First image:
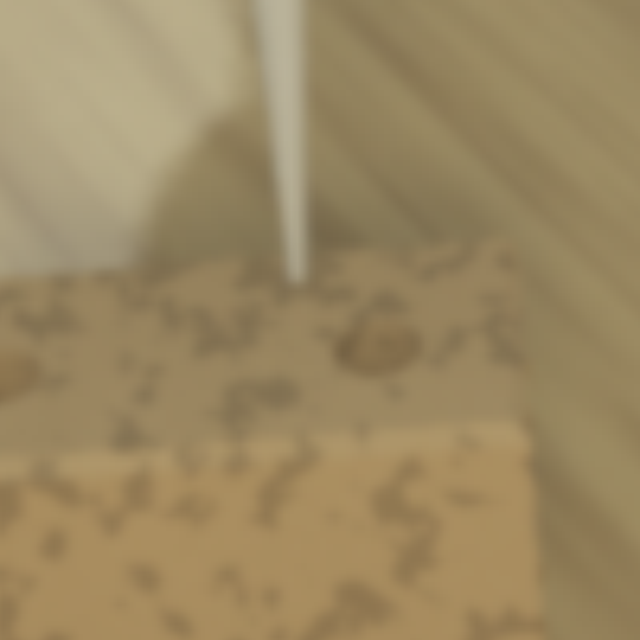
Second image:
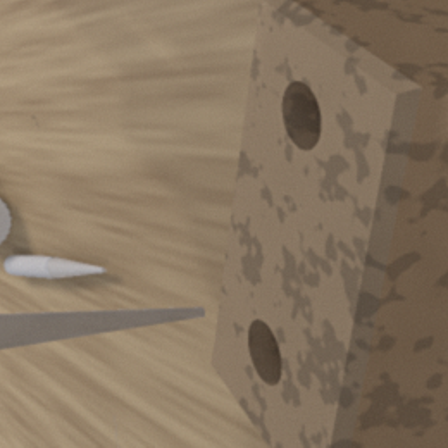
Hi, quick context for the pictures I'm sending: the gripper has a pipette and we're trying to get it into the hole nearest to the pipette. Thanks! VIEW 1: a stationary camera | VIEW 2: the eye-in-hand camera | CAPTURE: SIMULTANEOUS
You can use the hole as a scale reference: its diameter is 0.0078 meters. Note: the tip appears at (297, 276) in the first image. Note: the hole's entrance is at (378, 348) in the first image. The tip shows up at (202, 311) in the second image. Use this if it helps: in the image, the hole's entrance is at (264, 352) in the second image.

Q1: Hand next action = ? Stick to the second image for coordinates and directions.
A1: Move the pipette 5 mm down in the image and 4 mm farther from the camera. Then slide it straight in.
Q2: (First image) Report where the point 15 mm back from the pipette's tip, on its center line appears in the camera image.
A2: (286, 120)
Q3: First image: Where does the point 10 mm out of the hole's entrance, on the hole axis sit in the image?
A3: (370, 247)
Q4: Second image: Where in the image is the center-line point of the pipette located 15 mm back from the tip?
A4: (80, 323)
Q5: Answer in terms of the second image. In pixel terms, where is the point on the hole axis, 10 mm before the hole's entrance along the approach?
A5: (182, 357)
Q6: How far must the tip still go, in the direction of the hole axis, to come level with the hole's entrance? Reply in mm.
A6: 8 mm
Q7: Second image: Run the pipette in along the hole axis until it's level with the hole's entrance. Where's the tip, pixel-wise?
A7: (269, 307)
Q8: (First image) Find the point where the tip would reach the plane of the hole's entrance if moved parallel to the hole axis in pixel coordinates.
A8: (303, 356)
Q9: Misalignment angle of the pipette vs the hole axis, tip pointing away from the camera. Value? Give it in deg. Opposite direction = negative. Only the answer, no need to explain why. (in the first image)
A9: -1
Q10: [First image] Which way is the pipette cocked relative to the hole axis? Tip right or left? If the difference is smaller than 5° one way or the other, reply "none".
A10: none
